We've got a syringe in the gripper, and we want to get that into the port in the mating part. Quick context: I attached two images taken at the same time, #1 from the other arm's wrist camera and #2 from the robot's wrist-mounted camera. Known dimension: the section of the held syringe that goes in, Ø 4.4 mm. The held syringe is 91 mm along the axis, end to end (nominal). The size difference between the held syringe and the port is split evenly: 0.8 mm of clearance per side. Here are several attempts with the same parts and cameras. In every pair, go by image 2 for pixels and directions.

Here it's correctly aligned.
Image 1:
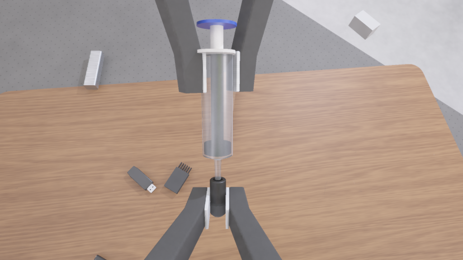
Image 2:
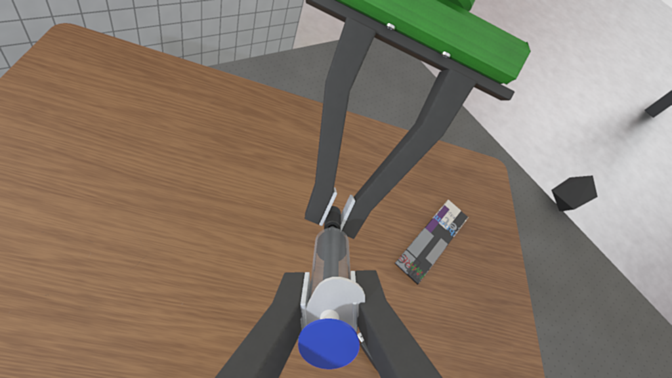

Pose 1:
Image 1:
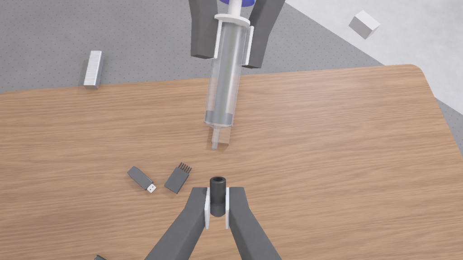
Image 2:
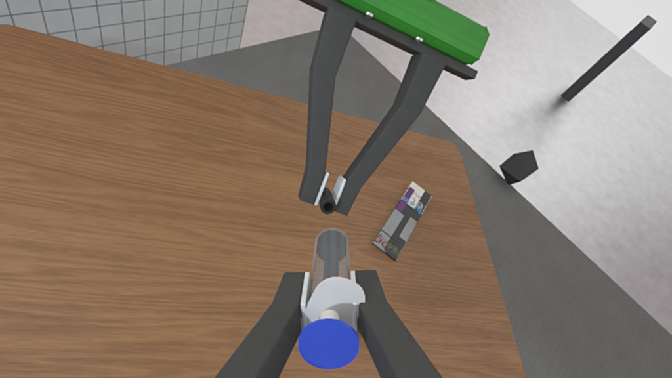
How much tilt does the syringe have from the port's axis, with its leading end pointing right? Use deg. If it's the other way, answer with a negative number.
8.9
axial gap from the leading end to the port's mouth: 17.7 mm

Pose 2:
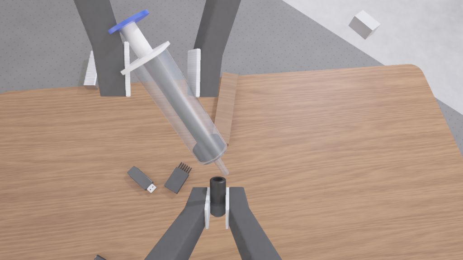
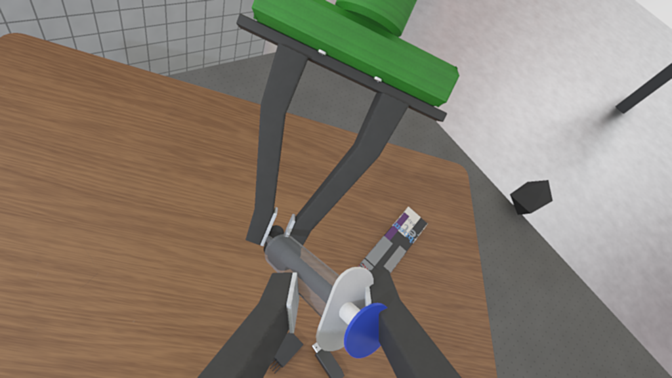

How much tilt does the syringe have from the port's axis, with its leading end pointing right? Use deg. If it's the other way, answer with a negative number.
-30.1

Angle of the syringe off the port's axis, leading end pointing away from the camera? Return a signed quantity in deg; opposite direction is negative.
11.7
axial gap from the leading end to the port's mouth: 7.8 mm
